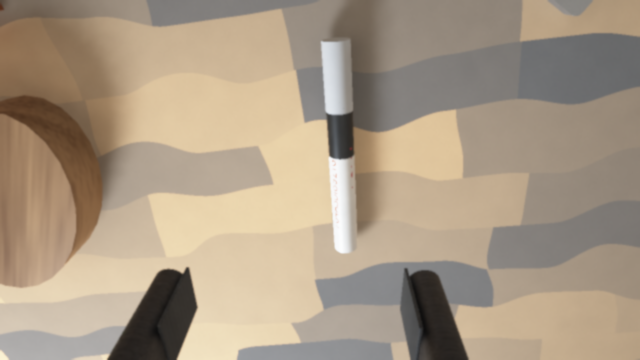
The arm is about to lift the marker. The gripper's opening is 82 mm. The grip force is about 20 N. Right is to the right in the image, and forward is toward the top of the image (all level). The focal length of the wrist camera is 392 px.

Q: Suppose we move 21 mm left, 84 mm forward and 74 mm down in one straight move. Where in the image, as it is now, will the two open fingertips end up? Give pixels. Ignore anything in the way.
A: [171, 37] and [347, 35]

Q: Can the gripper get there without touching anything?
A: Yes

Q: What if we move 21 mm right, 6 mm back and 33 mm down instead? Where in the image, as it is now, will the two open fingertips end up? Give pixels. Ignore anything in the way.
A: [259, 248] and [433, 249]

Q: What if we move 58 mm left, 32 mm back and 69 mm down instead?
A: [141, 244] and [279, 244]

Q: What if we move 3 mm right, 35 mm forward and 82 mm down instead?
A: [237, 131] and [390, 130]

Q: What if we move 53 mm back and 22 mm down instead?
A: [223, 335] and [384, 337]
